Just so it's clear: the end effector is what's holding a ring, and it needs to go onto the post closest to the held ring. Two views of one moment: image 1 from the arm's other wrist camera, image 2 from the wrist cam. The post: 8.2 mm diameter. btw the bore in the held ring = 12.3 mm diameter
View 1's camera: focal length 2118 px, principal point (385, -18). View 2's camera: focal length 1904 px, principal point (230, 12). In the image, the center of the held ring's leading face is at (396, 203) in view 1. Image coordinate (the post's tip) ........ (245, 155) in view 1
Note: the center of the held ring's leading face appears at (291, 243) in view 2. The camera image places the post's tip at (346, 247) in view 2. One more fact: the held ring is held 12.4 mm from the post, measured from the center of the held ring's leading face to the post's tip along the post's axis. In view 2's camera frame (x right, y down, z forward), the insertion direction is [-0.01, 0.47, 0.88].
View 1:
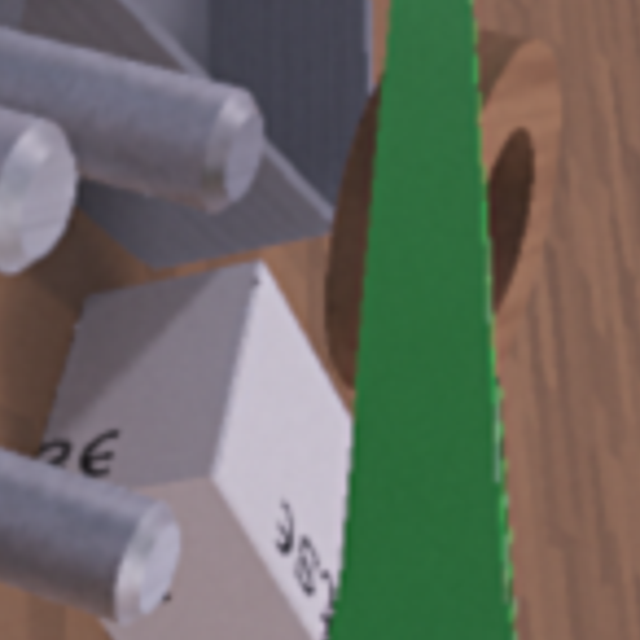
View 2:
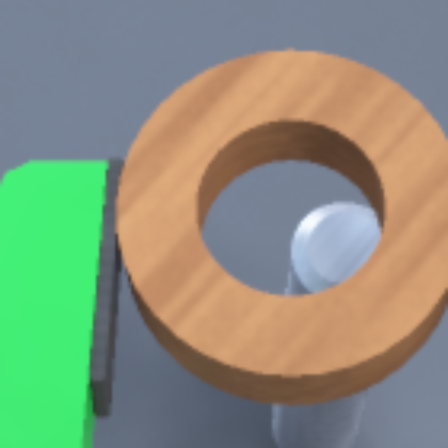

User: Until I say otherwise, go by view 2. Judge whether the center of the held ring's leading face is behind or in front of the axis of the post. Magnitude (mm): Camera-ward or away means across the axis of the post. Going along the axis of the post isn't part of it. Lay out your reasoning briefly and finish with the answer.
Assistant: View 2: leading end at (291, 243), post at (346, 247)
View 1: leading end at (396, 203), post at (245, 155)
Let g be the gap along the axis, d the offset away from view 2's camera, and s the offset to the right in view 2
s ≈ -3.9 mm
In view 2 it looks -0.4 mm out along the axis: 0.36 g + 0.93 d + 0.04 s = -0.4
In view 1 it looks 9.5 mm out along the axis: 0.94 g + 0.25 d + 0.22 s = 9.5
Solving: g = 12.4 mm, d = -5.0 mm
Final answer: in front, 5.0 mm
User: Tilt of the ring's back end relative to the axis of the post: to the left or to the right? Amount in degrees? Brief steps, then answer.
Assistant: Leading end at (291, 243)
10 mm back along its center line: (290, 185)
If it were straight, that would be at (297, 186)
The difference has a component of 7.1 px to the left
At about 15.88 px/mm, that's 7.1 / 15.88 = 0.4 mm
Its back end leans asin(0.4 / 10) = 2° that way, so its leading end points to the right
Final answer: left, 2°
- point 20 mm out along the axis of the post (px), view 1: (540, 234)
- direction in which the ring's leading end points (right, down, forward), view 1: [-0.93, -0.18, 0.32]
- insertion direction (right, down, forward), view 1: [-0.93, -0.22, 0.29]
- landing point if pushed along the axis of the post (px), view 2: (284, 304)
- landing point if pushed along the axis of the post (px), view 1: (209, 153)
